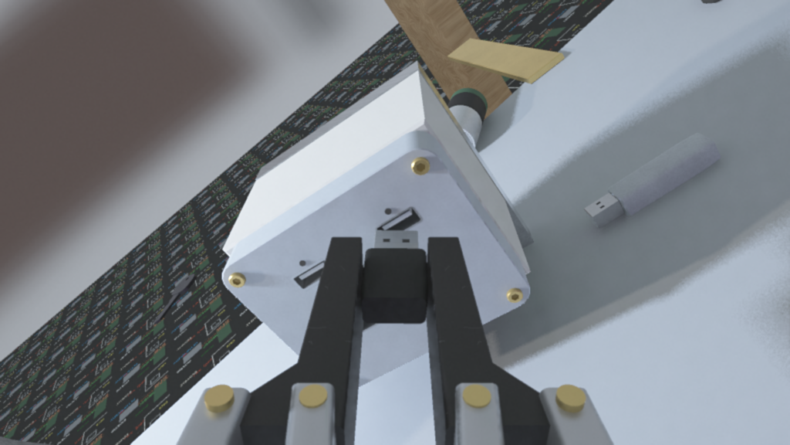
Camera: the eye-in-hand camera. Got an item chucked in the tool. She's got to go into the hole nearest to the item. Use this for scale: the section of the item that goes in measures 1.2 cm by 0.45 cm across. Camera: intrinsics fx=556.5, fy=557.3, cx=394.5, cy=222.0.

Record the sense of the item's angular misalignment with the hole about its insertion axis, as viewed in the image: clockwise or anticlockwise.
clockwise
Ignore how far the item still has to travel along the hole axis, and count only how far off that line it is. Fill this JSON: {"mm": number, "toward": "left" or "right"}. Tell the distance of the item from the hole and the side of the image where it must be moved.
{"mm": 0.6, "toward": "right"}
